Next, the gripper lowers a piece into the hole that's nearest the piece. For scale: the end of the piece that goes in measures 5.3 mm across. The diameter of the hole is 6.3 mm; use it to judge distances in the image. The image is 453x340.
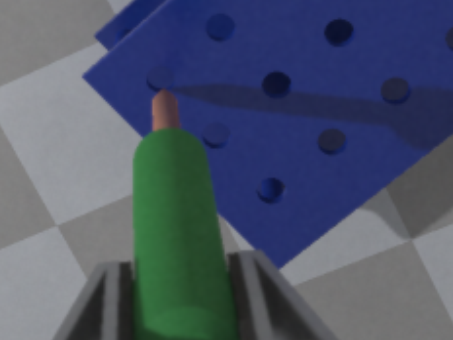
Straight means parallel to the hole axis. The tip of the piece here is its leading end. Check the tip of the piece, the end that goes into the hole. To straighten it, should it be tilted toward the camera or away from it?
Toward the camera

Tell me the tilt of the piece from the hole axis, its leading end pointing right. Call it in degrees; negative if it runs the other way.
-4

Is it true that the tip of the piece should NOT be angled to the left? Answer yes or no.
yes

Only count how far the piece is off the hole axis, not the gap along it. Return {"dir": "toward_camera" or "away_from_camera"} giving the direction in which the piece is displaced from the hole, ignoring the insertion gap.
{"dir": "away_from_camera"}

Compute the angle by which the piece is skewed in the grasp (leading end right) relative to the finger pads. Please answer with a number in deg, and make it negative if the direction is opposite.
0

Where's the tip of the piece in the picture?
(163, 90)

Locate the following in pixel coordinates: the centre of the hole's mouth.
(160, 79)

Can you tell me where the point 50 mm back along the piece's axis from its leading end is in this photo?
(173, 197)

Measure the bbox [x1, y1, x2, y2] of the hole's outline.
[146, 65, 175, 93]

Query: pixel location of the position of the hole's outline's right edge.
(175, 81)

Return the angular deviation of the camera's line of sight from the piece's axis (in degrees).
20 degrees

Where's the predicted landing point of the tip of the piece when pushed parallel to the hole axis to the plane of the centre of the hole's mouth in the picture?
(163, 87)

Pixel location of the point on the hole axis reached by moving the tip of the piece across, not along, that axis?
(160, 81)
